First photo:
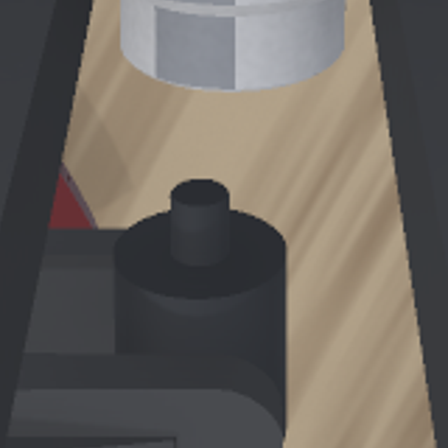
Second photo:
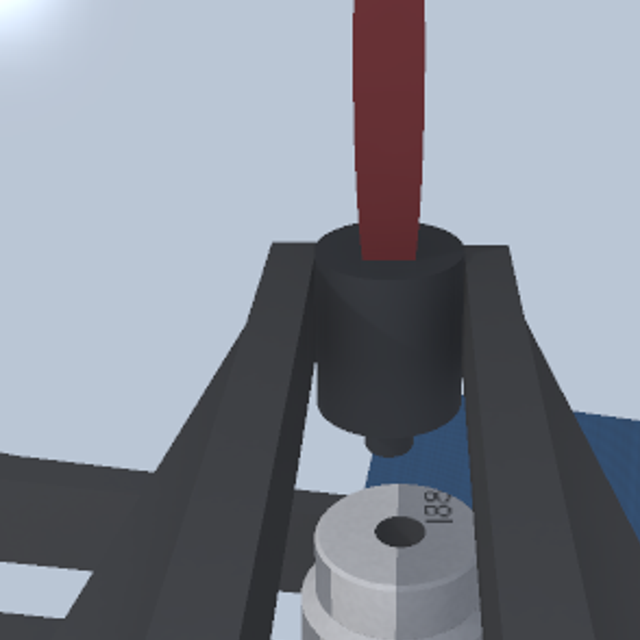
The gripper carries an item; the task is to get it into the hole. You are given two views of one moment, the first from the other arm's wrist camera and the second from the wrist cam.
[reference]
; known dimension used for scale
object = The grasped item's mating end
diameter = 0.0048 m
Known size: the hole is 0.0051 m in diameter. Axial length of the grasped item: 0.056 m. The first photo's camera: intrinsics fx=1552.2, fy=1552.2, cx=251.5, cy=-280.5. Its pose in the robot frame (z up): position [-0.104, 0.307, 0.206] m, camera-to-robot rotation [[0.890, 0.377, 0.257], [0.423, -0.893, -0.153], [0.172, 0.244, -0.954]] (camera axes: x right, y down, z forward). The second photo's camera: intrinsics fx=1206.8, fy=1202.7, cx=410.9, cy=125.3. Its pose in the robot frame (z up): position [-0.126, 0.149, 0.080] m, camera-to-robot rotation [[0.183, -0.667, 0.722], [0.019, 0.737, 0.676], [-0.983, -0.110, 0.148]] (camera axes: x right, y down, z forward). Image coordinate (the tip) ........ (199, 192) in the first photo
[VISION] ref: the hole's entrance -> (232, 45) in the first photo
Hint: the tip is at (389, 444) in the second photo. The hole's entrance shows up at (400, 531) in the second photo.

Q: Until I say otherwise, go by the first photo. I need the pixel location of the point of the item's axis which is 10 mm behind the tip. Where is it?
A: (200, 305)
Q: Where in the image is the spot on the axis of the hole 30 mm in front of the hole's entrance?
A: (233, 384)
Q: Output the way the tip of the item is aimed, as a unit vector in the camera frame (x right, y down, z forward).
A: [0.00, -0.98, -0.19]
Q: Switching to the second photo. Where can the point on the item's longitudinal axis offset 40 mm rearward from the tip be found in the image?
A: (389, 51)
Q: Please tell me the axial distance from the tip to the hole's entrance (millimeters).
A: 12 mm
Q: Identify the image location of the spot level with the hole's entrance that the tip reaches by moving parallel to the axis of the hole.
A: (388, 547)
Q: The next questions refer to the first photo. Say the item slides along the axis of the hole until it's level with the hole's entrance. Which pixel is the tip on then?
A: (198, 51)
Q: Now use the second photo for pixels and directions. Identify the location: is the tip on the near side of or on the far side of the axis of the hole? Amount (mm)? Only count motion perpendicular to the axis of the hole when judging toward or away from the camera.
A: Near side, 3 mm
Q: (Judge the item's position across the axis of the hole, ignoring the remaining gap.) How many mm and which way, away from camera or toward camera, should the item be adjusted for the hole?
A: 3 mm away from the camera.
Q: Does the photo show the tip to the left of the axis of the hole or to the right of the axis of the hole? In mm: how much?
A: Left, 1 mm
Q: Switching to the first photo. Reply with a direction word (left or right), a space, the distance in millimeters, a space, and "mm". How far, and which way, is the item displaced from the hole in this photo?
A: left 3 mm
